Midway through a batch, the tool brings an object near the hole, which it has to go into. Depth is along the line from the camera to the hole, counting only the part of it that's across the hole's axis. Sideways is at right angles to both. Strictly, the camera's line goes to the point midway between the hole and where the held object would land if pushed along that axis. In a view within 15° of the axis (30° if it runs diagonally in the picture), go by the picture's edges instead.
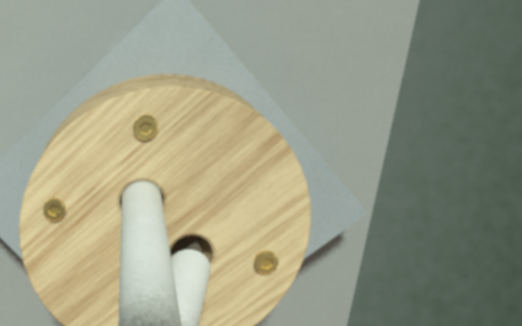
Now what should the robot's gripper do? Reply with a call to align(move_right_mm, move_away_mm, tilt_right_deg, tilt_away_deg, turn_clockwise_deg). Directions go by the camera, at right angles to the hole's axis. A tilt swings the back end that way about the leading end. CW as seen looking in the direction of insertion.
align(-1.8, 2.9, 11, -1, 0)

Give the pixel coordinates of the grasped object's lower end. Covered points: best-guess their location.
[196, 242]

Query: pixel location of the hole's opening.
[191, 256]

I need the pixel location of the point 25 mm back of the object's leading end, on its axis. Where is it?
[182, 289]

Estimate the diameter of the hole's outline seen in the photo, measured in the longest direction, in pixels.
44 px

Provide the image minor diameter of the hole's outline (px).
39 px

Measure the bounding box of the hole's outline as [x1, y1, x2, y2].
[169, 236, 213, 275]

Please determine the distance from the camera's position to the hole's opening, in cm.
17.3 cm

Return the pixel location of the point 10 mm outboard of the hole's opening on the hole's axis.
[194, 271]

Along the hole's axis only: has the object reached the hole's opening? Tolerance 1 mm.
Yes

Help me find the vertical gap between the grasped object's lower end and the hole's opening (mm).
0.2 mm

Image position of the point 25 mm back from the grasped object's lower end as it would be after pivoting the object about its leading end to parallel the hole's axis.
[207, 283]

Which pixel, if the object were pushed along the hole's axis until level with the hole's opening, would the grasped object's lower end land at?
[196, 242]
